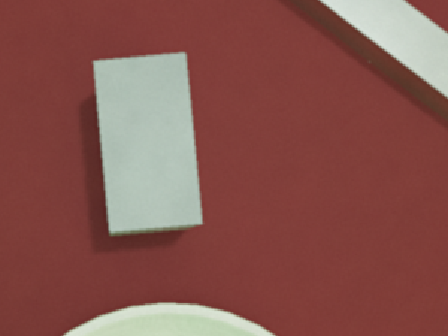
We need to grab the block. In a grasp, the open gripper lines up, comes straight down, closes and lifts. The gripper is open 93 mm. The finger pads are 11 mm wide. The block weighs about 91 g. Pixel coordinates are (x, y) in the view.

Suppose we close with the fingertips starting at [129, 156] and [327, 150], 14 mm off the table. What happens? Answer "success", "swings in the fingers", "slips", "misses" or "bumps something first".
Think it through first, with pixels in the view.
Way in: a finger hits the block at [127, 157].
Answer: bumps something first
